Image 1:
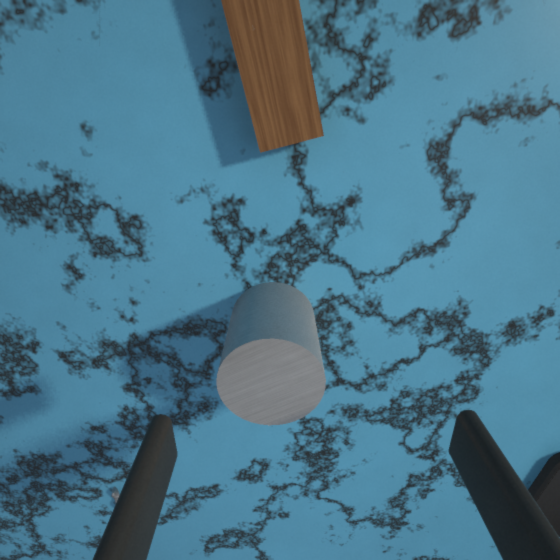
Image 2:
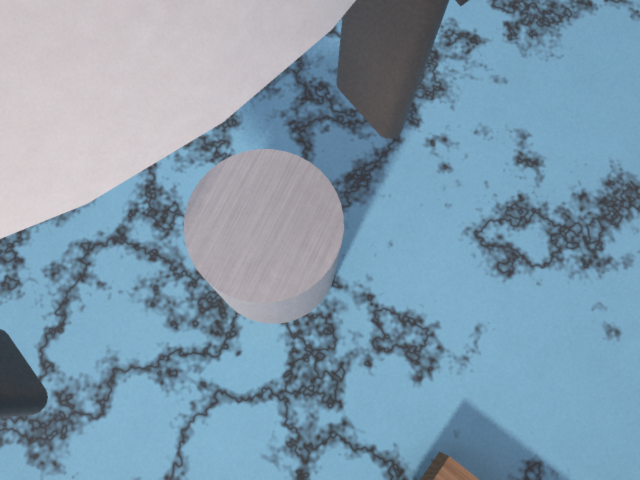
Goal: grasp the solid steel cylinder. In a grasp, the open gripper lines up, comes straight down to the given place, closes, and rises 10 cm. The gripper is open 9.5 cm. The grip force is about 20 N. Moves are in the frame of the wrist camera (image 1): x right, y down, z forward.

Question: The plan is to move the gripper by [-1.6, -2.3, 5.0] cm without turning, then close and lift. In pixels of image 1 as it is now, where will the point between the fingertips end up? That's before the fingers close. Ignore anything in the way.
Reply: [269, 340]

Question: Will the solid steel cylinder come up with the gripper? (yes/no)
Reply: yes

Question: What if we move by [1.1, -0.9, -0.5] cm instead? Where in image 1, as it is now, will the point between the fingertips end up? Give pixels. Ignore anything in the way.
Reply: [346, 409]

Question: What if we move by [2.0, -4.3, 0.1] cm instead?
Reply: [368, 307]

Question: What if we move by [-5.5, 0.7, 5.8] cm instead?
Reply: [193, 397]

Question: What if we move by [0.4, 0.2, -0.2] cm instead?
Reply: [323, 439]
